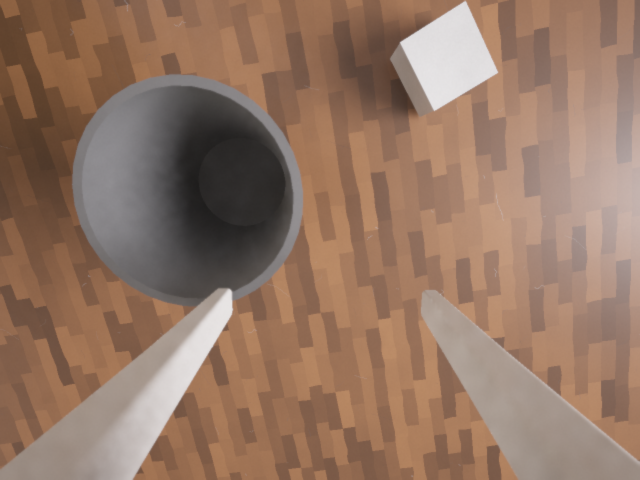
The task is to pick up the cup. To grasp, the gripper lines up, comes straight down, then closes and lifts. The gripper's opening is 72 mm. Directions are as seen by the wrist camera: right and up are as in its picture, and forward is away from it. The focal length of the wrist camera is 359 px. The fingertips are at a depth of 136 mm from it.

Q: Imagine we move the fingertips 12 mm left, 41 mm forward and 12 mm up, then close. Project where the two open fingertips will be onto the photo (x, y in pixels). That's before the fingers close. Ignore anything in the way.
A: [227, 262] and [373, 263]

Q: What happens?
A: A finger hits the cup on the way in.
